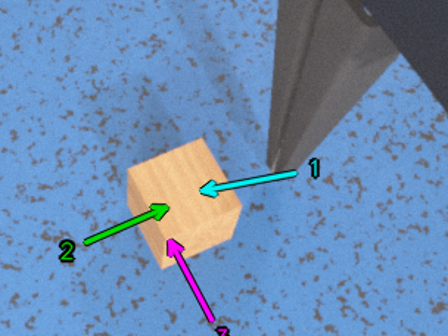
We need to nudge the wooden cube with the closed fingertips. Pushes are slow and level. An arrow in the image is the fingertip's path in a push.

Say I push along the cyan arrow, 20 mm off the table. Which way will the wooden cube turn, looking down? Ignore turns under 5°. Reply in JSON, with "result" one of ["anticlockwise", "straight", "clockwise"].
{"result": "straight"}
